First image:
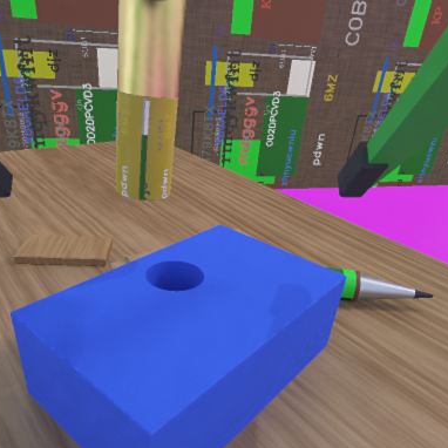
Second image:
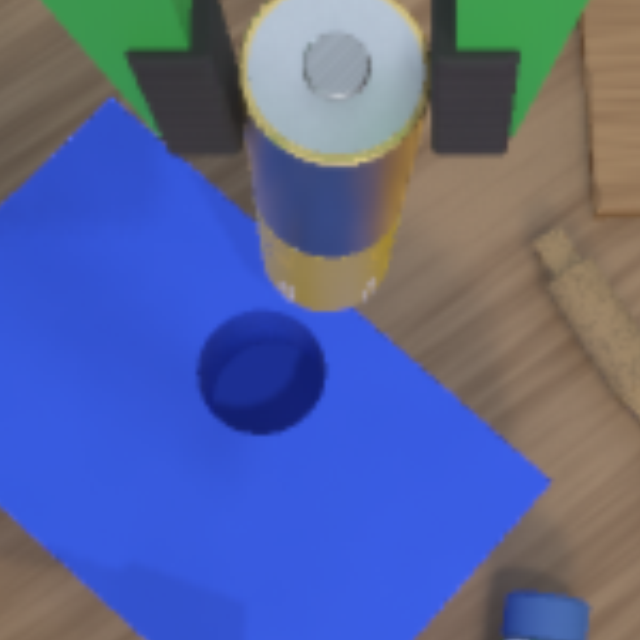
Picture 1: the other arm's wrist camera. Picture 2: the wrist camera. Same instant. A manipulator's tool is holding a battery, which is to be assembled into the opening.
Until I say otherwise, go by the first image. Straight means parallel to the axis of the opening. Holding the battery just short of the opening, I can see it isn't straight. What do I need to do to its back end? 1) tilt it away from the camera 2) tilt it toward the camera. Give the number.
2
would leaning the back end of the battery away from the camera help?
no
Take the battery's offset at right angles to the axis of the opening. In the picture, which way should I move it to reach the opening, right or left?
right
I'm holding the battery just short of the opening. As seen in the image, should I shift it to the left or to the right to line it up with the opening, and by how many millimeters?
To the right, 11.2 mm
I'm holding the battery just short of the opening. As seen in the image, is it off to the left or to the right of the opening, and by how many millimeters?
To the left, 11.2 mm
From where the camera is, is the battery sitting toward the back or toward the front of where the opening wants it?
back
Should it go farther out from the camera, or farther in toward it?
Farther in toward the camera, 12.0 mm.
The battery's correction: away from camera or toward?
Toward the camera.
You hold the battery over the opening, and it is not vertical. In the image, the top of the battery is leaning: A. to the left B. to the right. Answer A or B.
B
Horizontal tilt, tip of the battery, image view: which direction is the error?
Left
